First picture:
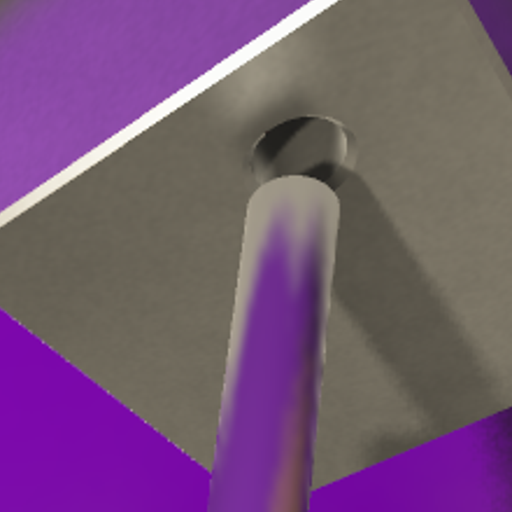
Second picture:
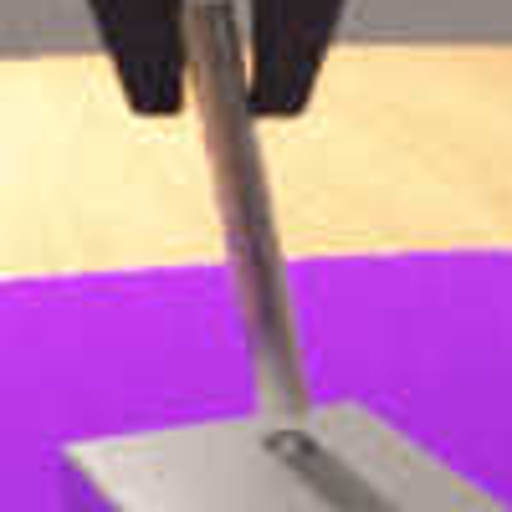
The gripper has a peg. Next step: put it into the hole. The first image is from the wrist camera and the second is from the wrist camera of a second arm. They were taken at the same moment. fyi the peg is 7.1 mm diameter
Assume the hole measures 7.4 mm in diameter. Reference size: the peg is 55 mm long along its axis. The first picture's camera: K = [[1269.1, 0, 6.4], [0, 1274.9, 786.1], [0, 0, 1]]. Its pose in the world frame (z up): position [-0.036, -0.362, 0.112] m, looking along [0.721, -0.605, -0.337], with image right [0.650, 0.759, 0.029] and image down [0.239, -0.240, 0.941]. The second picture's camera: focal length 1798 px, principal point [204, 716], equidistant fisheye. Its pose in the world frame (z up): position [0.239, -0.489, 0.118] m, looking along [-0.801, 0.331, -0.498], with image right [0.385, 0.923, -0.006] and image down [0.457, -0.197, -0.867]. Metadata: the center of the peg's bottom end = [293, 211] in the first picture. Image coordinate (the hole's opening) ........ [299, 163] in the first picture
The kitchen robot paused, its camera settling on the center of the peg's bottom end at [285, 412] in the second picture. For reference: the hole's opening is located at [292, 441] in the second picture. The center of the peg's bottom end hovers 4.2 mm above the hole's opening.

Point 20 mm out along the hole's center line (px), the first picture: [328, 376]
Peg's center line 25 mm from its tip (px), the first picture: [260, 489]
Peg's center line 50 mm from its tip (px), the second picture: [210, 36]
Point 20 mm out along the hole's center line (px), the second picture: [294, 296]
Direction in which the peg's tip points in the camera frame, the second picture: [0.20, 0.87, 0.45]
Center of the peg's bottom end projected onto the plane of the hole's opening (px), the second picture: [285, 442]
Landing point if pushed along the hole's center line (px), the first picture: [287, 168]
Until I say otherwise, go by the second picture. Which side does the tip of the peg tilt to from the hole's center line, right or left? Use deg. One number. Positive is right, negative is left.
11.1
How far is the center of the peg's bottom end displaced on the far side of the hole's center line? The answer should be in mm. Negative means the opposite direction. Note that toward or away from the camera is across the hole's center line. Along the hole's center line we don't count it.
-0.3
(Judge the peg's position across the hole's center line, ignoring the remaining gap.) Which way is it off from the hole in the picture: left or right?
Left
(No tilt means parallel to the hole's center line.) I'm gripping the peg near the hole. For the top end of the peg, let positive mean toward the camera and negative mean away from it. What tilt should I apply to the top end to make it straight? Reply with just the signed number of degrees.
2.2
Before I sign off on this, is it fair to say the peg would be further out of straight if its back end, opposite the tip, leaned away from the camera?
Yes
